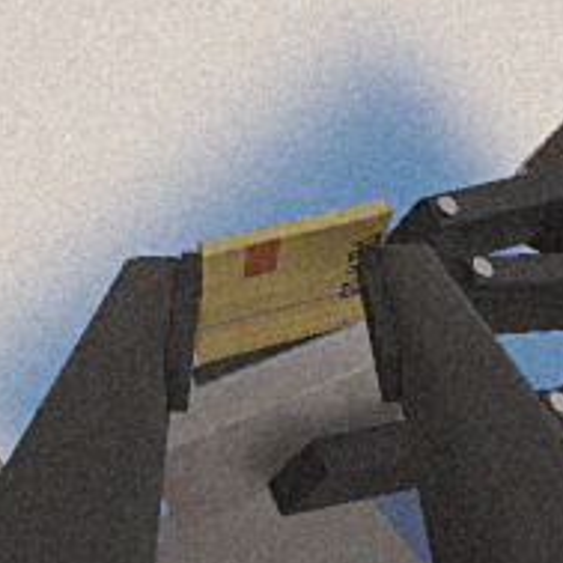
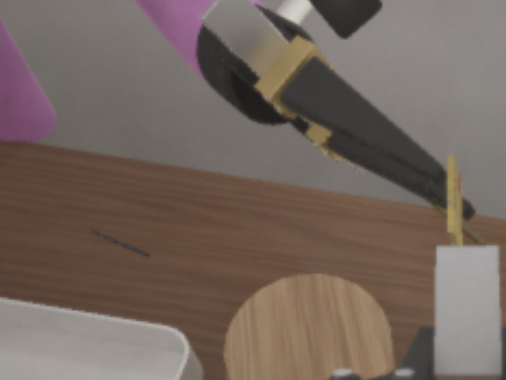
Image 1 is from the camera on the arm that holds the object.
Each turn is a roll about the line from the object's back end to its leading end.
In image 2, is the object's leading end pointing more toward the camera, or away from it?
toward

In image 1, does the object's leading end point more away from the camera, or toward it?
away

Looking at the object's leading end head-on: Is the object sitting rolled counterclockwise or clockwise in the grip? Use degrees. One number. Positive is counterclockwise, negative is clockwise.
-15
